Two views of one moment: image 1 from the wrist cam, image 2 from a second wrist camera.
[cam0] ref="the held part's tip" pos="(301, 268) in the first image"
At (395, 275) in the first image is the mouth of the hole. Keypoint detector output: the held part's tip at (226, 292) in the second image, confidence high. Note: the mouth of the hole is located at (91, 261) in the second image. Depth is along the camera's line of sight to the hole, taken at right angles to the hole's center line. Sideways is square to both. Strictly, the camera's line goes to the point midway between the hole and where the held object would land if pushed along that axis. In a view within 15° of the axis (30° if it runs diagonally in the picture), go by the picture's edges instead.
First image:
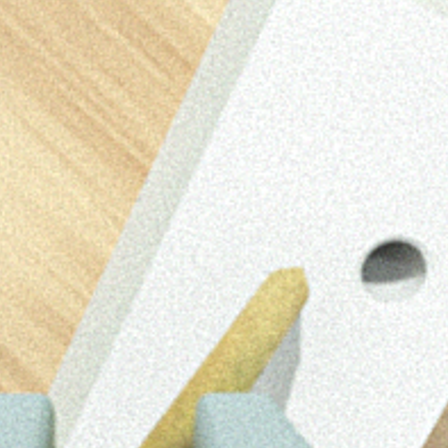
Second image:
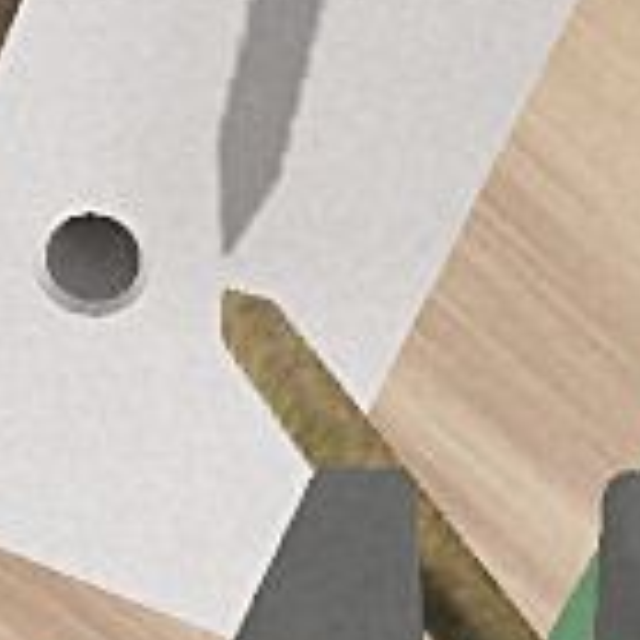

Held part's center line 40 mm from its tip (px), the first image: (183, 437)
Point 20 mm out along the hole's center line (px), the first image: (433, 350)
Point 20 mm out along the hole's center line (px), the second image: (56, 379)
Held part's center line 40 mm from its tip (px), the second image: (422, 555)
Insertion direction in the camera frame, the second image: [-0.01, -0.40, 0.91]
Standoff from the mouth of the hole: 2.1 mm
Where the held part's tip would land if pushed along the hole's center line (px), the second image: (228, 281)
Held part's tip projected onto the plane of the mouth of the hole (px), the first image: (299, 262)
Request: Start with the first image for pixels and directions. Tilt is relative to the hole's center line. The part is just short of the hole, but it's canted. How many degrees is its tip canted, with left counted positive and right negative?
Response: -16°
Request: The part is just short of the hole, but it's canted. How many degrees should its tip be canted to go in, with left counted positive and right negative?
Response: +16°
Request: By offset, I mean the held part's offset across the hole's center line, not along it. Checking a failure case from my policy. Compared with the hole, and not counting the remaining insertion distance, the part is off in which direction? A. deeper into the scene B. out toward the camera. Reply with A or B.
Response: B
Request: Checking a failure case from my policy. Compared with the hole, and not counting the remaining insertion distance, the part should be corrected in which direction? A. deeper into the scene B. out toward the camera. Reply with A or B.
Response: A
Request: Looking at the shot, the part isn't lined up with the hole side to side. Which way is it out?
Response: Left
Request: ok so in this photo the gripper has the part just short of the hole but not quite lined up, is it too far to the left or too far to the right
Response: too far to the left
